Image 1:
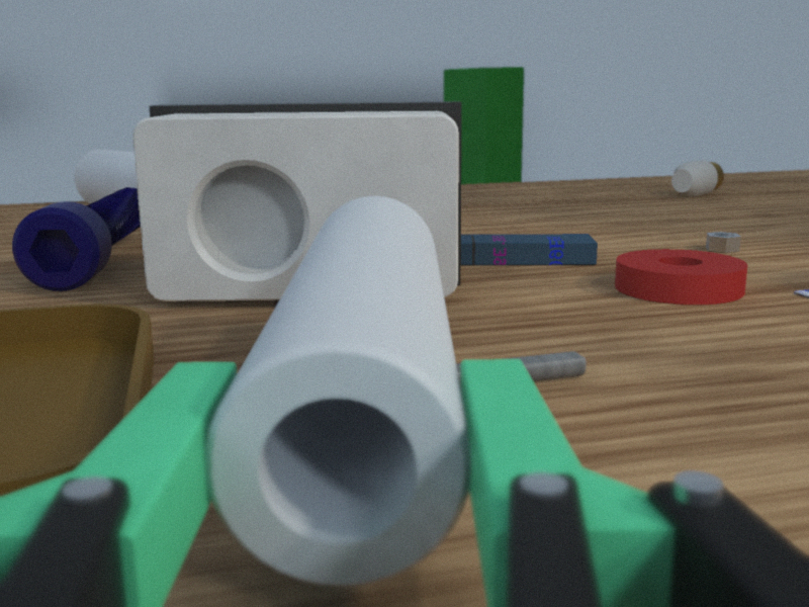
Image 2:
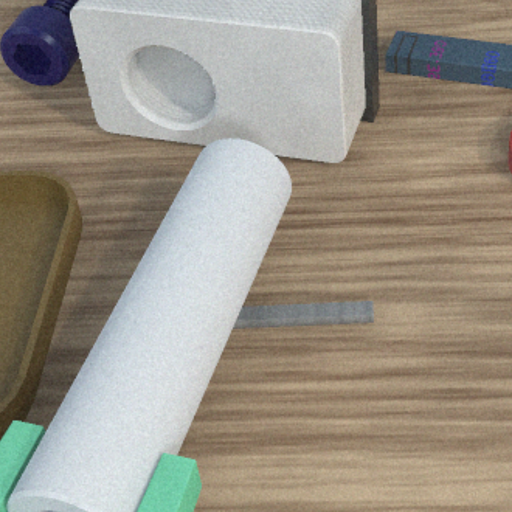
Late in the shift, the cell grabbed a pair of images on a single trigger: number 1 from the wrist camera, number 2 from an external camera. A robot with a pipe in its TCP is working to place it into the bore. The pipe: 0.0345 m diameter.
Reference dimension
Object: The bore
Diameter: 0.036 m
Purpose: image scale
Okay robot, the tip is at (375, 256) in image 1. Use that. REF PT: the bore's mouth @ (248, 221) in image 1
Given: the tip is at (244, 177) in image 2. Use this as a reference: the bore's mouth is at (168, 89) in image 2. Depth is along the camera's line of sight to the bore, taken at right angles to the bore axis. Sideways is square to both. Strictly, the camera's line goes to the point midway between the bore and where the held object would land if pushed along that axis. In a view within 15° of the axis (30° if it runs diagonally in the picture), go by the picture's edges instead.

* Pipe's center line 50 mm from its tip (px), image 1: (367, 300)
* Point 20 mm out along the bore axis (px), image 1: (236, 232)
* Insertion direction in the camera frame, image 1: [0.00, -0.25, 0.97]
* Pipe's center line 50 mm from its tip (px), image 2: (192, 281)
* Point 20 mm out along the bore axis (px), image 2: (148, 121)
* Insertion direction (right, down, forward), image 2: [0.28, -0.64, 0.72]
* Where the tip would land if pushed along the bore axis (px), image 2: (276, 111)
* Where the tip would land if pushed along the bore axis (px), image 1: (378, 233)
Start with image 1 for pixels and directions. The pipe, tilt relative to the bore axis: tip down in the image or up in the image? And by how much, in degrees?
0°
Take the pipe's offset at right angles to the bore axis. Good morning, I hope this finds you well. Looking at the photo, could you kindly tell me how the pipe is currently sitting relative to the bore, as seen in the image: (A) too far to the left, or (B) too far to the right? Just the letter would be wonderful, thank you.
B
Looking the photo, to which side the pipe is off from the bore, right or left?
Right
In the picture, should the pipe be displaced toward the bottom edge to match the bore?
No
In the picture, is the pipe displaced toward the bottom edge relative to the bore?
Yes
